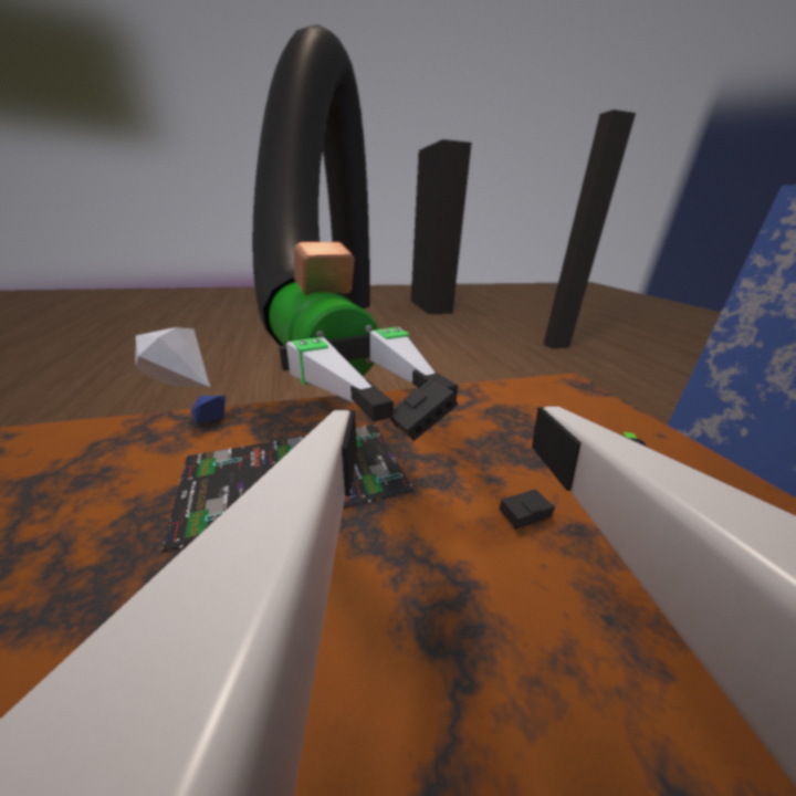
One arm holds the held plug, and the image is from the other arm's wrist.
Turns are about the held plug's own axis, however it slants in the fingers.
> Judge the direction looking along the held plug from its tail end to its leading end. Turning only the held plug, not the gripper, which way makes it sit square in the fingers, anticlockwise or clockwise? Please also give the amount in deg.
29 degrees anticlockwise
